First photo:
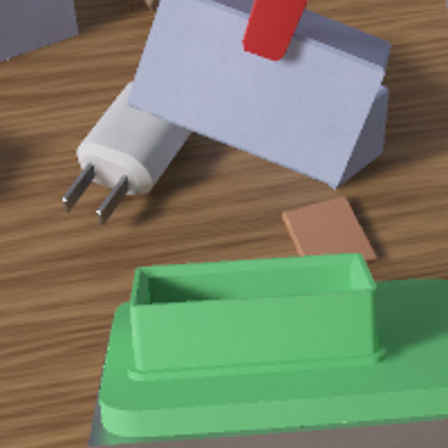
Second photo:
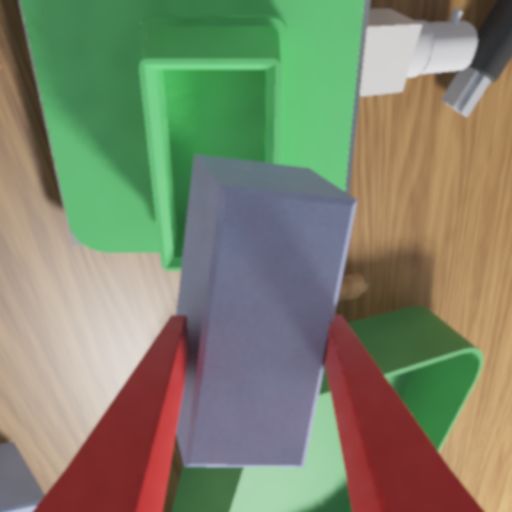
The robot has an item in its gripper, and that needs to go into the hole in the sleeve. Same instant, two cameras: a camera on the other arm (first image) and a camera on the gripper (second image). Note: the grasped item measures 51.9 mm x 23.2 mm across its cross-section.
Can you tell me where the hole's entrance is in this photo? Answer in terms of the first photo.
(251, 278)
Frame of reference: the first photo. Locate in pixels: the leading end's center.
(239, 130)
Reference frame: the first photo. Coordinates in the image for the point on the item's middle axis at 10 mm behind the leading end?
(253, 93)
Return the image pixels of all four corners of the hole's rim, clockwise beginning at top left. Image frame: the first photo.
(147, 270), (350, 256), (362, 286), (143, 301)
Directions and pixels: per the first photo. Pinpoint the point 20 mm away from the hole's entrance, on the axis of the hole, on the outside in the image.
(246, 201)
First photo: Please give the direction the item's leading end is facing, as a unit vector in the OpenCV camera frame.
[-0.36, 0.82, 0.45]
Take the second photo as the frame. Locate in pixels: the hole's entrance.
(214, 177)
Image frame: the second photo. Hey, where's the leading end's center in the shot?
(233, 284)
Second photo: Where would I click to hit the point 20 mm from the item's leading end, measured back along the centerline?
(254, 319)
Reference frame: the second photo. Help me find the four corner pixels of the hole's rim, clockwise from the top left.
(154, 73), (266, 73), (264, 261), (173, 261)
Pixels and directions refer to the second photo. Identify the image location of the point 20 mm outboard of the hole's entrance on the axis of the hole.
(211, 226)
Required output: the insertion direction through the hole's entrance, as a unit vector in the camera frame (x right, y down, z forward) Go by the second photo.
[0.00, -0.72, 0.69]
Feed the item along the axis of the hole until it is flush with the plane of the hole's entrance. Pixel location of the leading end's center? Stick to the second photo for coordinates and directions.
(236, 180)
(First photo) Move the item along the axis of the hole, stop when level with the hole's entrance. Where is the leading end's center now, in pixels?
(248, 285)
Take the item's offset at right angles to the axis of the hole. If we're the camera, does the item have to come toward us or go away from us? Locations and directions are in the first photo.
away from us
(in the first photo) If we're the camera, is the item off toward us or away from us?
toward us
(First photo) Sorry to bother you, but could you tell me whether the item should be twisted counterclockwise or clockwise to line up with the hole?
Counterclockwise
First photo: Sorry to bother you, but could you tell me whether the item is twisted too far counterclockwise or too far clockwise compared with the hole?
Clockwise
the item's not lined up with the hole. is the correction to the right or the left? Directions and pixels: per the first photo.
to the right
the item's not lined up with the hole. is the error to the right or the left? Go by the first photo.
to the left
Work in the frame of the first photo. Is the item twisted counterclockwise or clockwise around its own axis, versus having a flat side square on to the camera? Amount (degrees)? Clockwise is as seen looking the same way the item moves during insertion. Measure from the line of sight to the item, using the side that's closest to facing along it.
2.8° clockwise
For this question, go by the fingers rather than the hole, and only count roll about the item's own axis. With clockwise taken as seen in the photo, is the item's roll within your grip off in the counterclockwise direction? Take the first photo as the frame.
No
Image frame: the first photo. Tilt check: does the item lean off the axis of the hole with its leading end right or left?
left
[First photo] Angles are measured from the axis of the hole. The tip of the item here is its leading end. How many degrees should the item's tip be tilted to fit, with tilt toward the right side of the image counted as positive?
21.6°
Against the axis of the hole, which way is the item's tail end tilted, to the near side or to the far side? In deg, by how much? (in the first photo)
12.8° to the near side
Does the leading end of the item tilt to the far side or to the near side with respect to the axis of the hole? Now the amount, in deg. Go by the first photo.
12.8° to the far side
